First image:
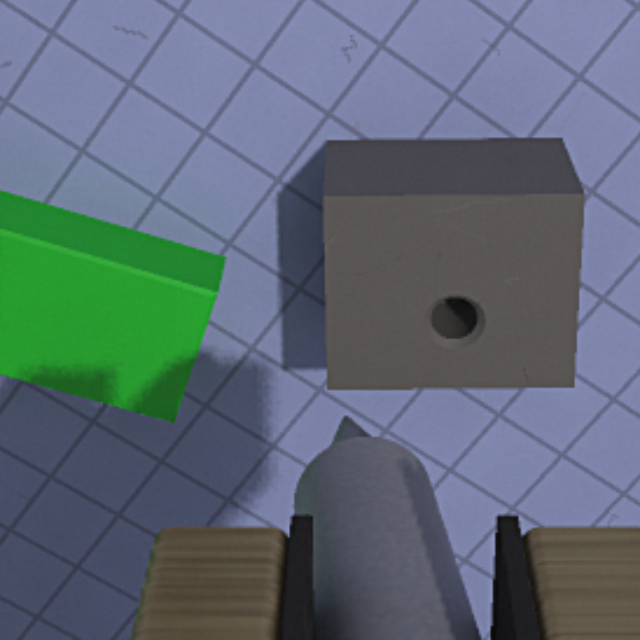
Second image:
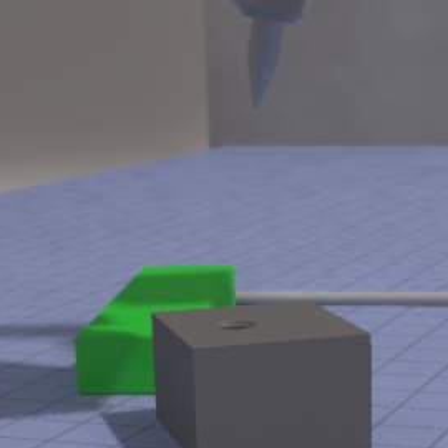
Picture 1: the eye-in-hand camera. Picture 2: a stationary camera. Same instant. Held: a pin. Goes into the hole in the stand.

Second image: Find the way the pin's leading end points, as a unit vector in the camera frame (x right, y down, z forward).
[-0.14, 0.92, 0.36]
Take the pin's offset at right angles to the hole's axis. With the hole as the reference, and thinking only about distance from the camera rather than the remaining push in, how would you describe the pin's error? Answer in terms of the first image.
Closer to the camera than the target
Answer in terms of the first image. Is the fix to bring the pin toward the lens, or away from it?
Away from the lens, 10.0 mm.
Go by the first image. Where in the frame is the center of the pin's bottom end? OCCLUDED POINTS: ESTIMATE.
(346, 419)
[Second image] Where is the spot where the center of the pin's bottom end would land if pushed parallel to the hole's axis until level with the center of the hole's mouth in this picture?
(261, 307)
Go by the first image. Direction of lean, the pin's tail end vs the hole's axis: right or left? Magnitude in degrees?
right, 7°
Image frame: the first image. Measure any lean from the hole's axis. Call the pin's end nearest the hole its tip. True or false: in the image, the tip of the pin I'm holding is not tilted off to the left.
False
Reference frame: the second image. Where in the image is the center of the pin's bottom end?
(255, 107)
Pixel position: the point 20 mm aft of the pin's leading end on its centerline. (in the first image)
(366, 516)
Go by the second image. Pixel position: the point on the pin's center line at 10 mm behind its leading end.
(264, 50)
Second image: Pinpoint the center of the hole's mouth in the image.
(232, 324)
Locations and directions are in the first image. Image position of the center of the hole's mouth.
(454, 322)
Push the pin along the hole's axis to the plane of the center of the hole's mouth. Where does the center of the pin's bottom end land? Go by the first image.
(349, 264)
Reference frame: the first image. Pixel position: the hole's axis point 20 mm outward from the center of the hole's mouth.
(466, 404)
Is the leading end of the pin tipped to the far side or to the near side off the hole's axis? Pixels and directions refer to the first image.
far side
